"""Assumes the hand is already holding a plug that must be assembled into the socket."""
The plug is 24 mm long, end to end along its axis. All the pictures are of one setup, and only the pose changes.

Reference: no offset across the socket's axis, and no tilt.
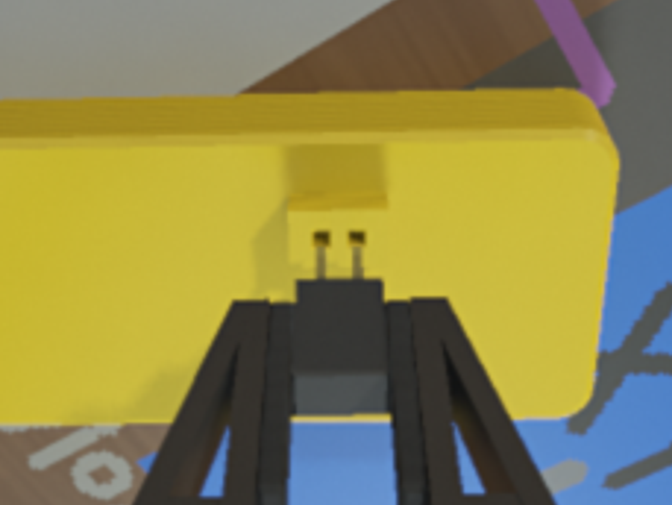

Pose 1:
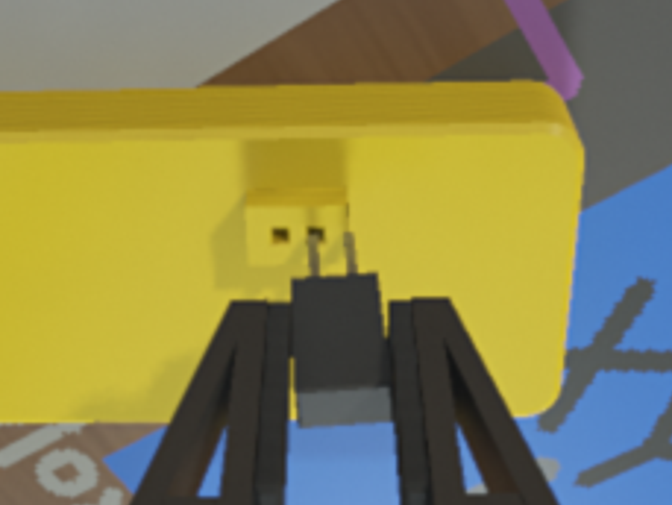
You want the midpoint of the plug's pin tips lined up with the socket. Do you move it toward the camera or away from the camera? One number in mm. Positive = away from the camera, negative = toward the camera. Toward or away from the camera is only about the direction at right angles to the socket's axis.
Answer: 0
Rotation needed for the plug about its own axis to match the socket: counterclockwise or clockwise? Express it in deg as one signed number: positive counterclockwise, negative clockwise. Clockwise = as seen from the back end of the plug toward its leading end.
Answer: -2
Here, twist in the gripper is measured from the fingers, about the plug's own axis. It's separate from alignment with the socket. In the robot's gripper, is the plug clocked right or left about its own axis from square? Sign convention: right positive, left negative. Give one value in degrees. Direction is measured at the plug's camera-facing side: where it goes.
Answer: -2
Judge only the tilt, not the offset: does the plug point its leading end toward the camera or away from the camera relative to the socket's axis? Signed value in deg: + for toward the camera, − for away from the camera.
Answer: 6
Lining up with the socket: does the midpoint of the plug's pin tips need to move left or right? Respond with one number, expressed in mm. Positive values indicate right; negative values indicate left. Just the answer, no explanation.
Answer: -3
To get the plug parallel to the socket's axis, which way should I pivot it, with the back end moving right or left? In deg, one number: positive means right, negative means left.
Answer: -3
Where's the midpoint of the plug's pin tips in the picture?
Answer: (330, 237)
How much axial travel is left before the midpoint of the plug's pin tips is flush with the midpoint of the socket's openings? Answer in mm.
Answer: 0 mm

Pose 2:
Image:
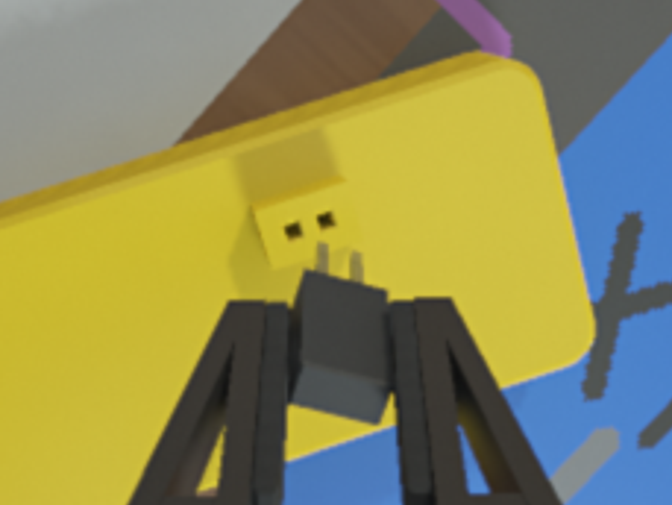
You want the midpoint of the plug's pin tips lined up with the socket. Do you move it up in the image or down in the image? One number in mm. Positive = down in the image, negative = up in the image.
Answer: -1
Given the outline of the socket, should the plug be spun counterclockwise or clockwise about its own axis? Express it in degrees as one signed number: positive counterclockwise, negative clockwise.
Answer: 31
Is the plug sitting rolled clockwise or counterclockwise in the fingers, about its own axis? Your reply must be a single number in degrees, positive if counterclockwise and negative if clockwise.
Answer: -18
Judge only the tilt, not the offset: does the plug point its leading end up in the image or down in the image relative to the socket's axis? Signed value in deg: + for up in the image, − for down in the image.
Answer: 15
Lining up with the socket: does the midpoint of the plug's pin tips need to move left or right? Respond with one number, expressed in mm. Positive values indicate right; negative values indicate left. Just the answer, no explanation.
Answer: -2
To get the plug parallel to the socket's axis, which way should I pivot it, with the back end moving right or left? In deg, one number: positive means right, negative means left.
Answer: 10
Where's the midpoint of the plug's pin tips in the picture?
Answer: (338, 251)
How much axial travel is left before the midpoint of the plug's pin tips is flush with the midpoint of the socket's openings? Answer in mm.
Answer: 5 mm

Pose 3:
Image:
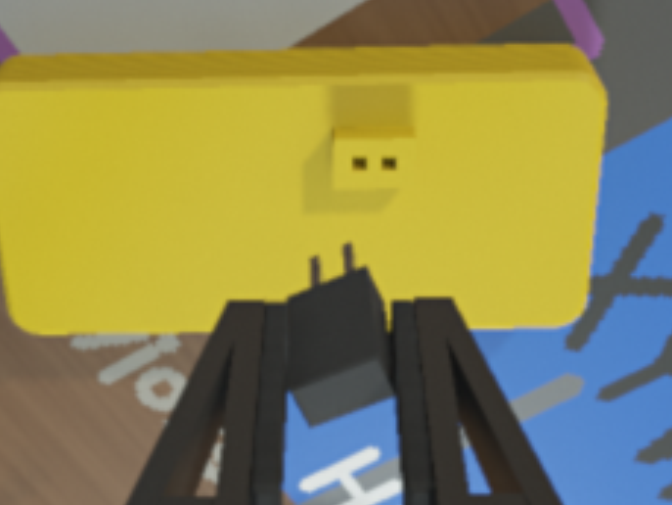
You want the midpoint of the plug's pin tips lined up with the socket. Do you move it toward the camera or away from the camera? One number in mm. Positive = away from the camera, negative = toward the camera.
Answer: 3
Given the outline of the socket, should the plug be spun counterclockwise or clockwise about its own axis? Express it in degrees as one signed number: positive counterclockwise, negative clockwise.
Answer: -23
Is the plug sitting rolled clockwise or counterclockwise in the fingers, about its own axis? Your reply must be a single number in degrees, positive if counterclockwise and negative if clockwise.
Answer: 23
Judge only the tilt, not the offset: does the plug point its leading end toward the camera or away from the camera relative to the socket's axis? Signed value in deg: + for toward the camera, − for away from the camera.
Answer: 0
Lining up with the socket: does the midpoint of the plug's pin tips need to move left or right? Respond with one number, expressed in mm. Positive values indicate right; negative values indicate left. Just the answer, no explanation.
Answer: 5
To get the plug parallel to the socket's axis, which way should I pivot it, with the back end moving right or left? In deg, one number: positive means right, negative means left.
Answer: -2
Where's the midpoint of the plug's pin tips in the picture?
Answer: (332, 253)
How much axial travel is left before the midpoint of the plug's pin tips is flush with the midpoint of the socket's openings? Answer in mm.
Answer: 29 mm

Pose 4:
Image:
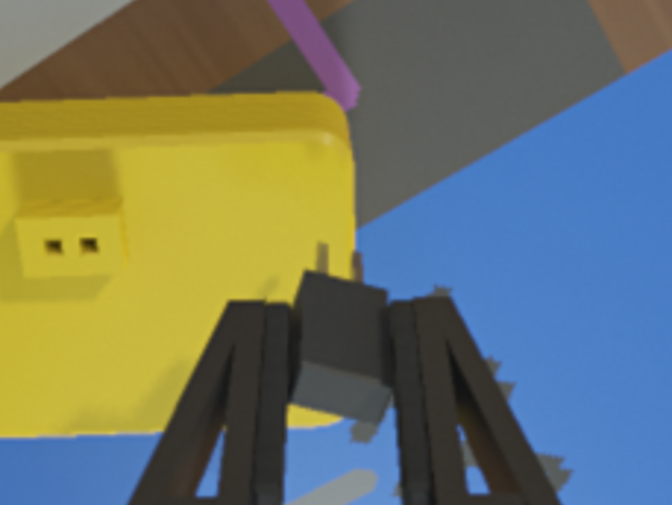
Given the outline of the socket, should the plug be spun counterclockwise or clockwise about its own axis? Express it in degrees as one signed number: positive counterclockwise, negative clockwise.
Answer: 17
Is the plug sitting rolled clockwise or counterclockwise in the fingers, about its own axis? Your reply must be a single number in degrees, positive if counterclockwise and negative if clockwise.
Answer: -17
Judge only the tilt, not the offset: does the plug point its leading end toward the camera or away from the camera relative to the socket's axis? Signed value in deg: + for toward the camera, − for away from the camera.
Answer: 2
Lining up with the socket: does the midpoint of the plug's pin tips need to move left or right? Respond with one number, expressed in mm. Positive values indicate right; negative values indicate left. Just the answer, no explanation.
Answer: -26
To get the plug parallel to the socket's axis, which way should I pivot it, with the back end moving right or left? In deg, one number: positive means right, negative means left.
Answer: 2
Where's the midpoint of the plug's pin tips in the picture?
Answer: (338, 251)
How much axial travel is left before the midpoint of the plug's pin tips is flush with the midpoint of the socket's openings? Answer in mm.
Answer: 1 mm

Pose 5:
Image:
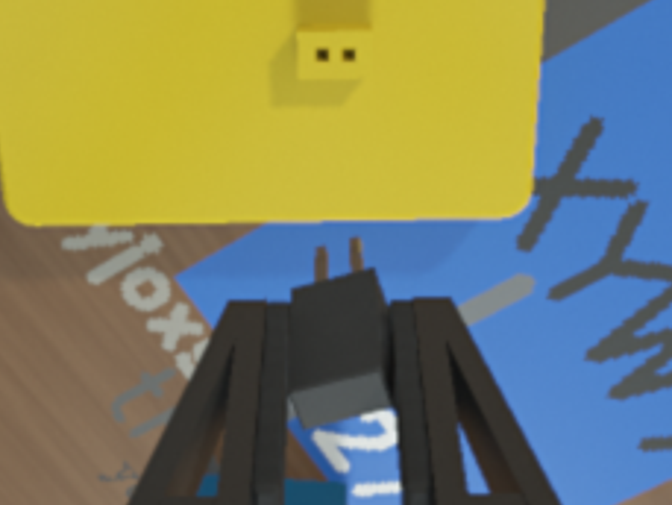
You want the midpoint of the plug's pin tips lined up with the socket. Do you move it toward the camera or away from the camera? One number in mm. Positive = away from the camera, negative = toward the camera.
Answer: -4
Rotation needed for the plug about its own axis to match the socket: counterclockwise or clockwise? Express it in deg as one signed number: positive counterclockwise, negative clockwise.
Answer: -16
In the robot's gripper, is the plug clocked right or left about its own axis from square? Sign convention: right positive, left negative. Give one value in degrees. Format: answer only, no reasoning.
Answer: -16
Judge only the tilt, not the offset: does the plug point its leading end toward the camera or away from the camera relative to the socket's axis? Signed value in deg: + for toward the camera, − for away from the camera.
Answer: 6
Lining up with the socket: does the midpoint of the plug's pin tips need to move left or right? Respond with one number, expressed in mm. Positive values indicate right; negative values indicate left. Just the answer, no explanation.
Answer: 0
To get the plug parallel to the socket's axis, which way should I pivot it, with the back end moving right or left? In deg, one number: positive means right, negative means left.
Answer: 0
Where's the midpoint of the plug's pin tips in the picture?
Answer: (338, 245)
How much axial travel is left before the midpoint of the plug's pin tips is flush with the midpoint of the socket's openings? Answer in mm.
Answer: 51 mm

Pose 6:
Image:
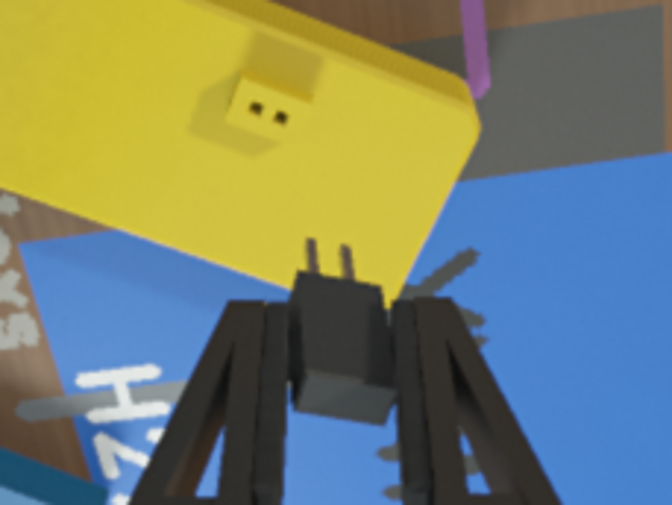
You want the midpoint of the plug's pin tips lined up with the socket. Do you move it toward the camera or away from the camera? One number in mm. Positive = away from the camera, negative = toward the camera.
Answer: 4
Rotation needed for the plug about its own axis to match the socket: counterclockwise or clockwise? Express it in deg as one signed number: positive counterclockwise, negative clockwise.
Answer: -8
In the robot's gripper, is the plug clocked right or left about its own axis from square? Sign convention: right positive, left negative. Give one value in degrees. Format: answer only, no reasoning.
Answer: 16
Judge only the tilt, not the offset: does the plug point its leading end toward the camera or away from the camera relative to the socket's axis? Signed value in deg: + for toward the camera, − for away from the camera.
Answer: 3
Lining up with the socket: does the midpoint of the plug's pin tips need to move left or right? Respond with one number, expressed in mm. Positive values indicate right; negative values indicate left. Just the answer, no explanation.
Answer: -7
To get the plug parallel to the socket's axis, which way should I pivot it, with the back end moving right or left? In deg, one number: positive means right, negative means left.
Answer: -4
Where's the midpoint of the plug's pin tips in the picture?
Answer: (327, 245)
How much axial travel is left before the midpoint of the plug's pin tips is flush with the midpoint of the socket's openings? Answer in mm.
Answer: 44 mm
